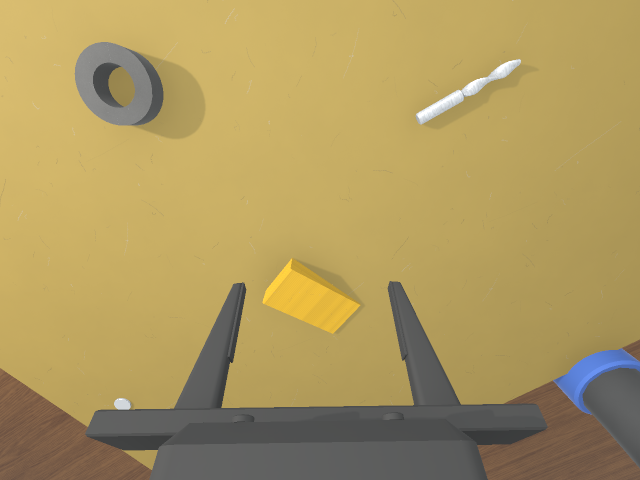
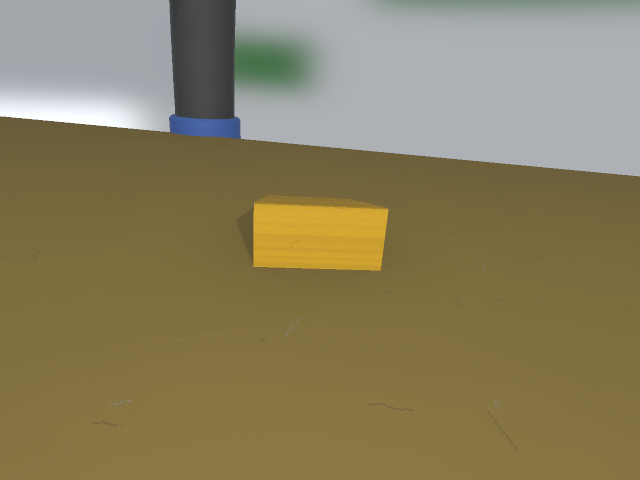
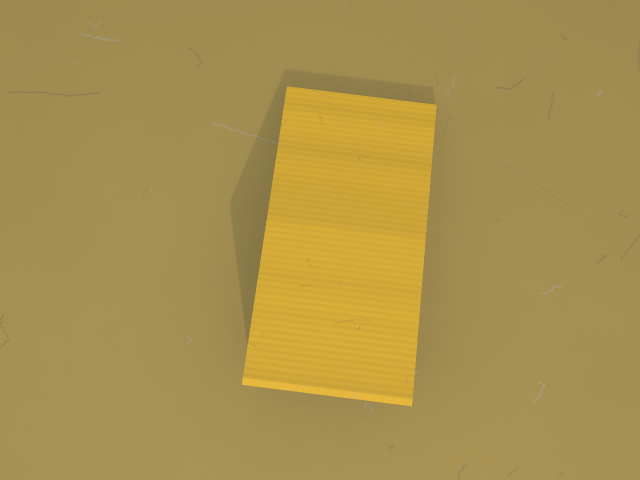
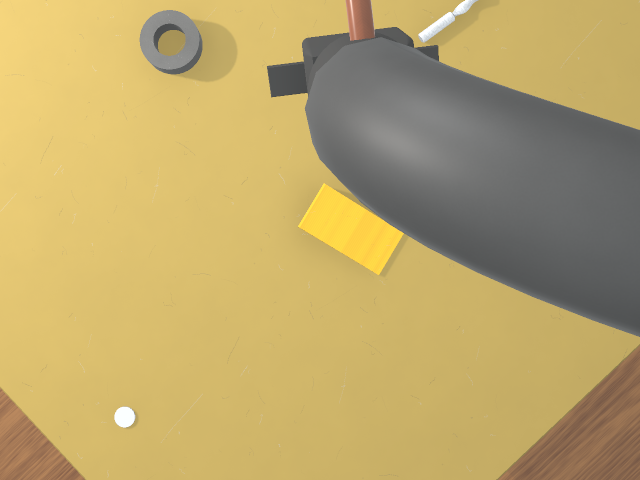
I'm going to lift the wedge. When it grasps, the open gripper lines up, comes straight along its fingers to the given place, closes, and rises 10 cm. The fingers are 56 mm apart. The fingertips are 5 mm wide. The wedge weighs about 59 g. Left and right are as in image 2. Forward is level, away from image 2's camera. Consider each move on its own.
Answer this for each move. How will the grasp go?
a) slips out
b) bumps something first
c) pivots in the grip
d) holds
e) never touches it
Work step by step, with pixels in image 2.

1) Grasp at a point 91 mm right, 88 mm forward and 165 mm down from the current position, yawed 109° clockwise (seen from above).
Open fingertips: (254, 186) and (359, 182)
Their height above the table: 20 mm
Way in: clear.
Between the pads: nothing. They close 6 mm short of it.
Answer: e

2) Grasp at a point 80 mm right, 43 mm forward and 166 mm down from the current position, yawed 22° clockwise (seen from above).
Open fingertips: (262, 194) and (297, 238)
Their height above the table: 18 mm
Way in: clear.
The fingers overlap it by 9 mm from their tips.
They meet a corner or a slope.
That's too steep for friction to hold.
Answer: a

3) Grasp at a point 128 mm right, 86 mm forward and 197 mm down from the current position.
Open fingertips: (338, 233) and (419, 268)
Their height above the table: -13 mm
Way in: a finger hits the wedge at (352, 200).
Answer: b
